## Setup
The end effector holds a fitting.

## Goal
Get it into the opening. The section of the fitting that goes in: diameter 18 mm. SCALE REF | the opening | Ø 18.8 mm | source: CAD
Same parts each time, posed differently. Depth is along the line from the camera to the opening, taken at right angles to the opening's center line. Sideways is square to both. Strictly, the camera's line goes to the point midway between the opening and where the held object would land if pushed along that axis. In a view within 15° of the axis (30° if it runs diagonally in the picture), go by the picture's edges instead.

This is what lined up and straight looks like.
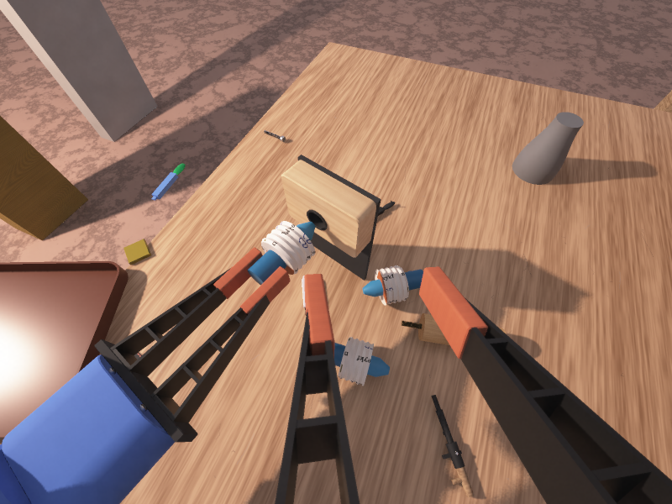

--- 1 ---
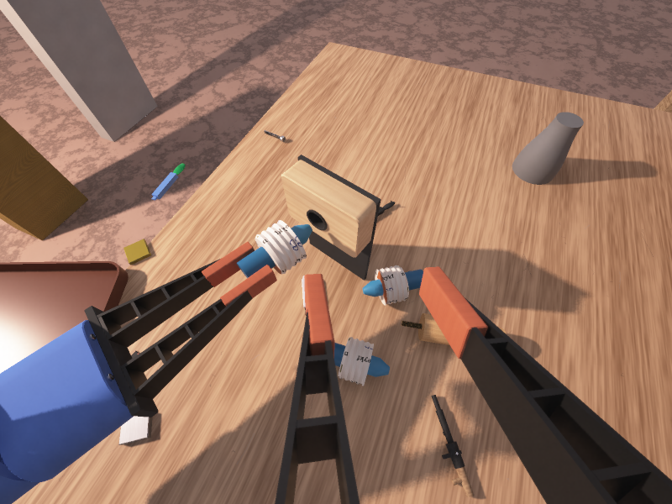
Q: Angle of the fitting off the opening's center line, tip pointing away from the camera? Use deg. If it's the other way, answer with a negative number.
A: -6
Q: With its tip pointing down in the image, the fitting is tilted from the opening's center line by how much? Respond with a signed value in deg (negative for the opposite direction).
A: 9
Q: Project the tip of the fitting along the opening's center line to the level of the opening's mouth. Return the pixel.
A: [316, 221]

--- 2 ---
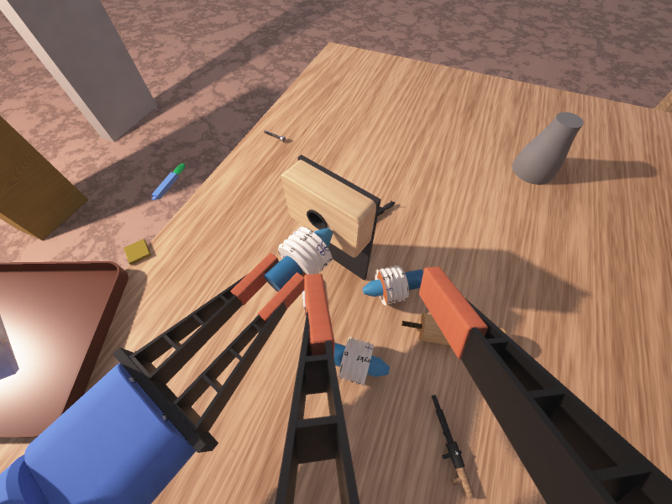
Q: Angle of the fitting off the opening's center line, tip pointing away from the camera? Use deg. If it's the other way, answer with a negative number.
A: -1
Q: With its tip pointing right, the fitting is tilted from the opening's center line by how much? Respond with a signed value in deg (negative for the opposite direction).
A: 2
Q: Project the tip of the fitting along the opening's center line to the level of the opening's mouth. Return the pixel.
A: [330, 230]

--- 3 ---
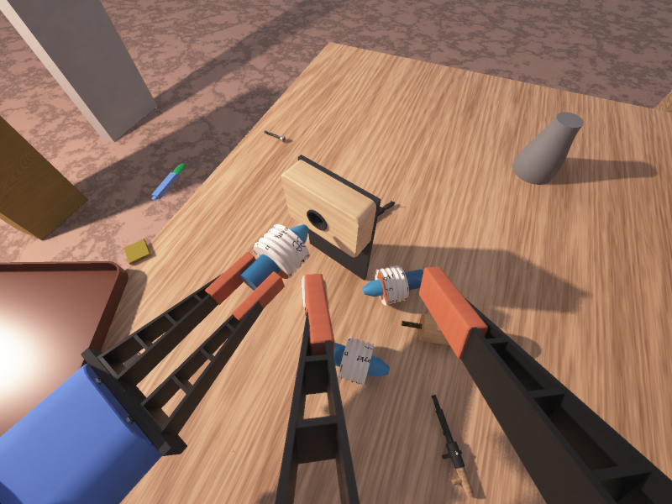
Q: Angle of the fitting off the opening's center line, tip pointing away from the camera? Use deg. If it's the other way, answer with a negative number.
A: 1
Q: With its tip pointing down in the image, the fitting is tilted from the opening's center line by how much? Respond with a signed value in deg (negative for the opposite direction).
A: -1
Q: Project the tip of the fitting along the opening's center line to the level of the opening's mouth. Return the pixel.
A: [315, 218]

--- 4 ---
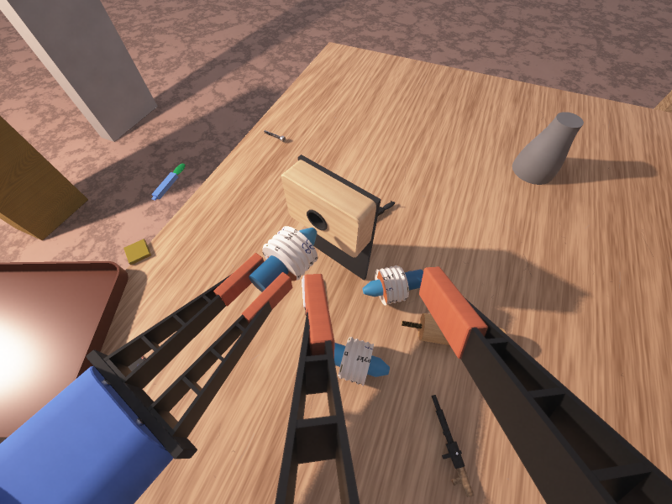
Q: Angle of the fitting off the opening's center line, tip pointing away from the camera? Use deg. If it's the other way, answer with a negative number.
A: 3
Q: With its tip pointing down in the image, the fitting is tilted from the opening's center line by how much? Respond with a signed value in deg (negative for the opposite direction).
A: 0
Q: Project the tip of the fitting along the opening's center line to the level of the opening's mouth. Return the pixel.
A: [320, 223]

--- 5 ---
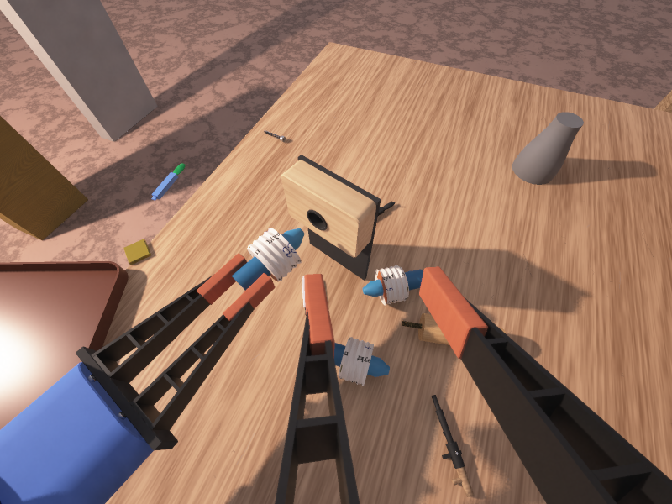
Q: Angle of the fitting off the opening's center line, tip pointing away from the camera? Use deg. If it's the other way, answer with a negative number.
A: -7
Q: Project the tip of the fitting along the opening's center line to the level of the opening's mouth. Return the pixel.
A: [314, 218]

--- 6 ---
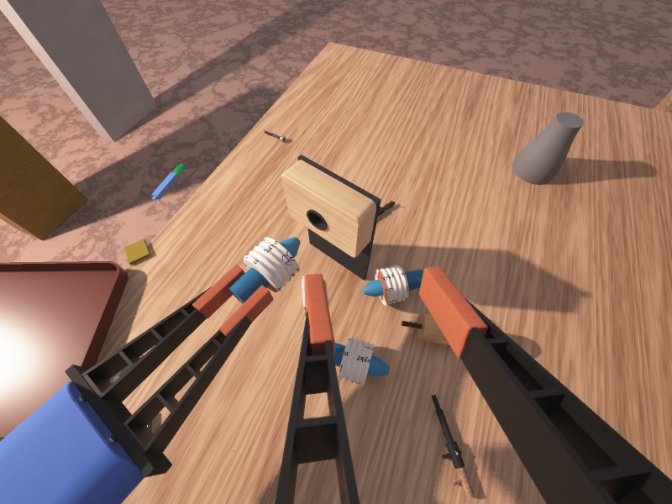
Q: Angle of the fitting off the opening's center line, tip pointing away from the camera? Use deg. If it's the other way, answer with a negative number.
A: 0
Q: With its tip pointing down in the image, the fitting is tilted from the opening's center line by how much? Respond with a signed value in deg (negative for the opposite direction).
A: 0
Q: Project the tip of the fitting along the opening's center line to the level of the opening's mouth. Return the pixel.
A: [316, 221]

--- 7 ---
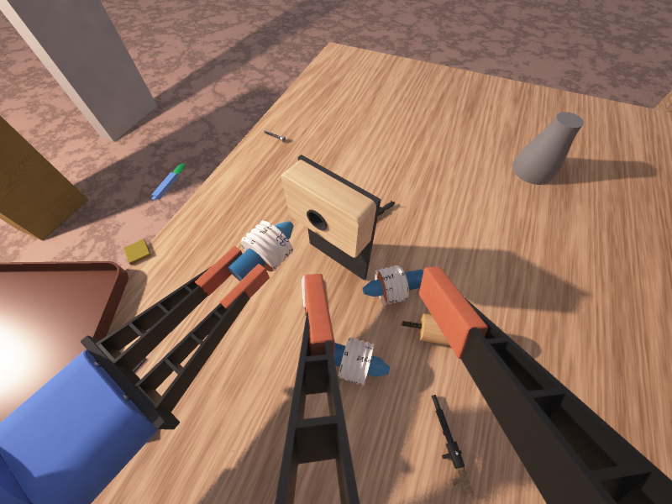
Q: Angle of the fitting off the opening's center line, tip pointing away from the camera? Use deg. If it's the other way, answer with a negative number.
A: 1
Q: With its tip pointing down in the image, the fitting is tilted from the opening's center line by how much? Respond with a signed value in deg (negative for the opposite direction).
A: -1
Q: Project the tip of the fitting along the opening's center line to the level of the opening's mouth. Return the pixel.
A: [299, 215]
